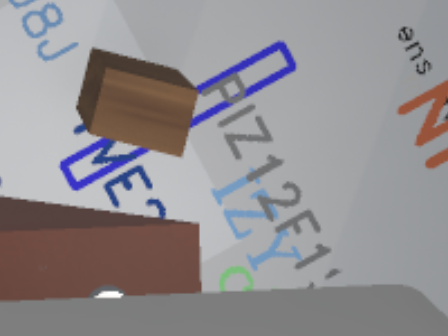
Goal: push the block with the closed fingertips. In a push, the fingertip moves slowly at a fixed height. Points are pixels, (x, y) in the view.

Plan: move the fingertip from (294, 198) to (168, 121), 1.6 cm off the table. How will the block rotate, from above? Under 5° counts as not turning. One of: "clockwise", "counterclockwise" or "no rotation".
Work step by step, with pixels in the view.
In the view, it goes mostly left.
The center of mass is at (134, 100).
The push's line passes through the center of mass.
Pushing left, through the center of mass, slides it with almost no turn.
Answer: no rotation
